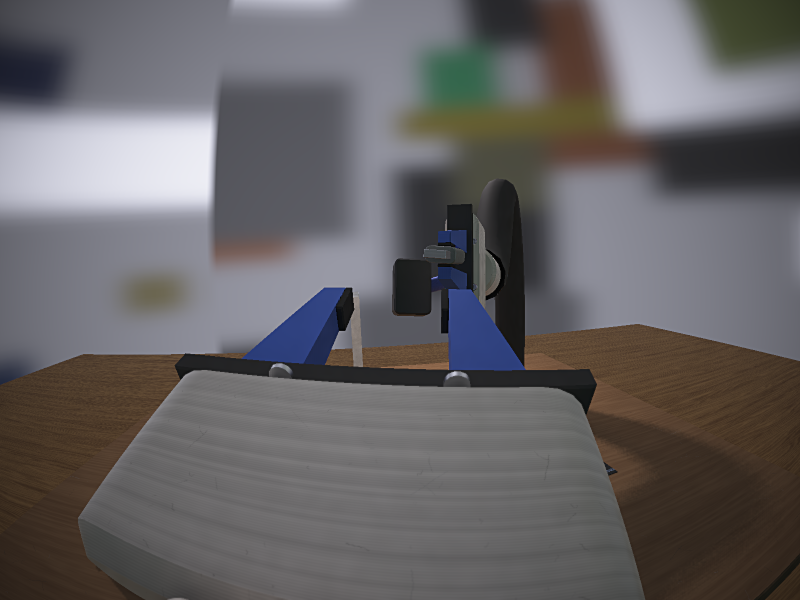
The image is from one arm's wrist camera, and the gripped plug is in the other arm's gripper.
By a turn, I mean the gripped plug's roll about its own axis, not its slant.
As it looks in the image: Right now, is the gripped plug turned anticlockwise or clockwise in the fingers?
Clockwise

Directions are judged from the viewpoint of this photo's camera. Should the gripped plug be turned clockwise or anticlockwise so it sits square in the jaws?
Anticlockwise
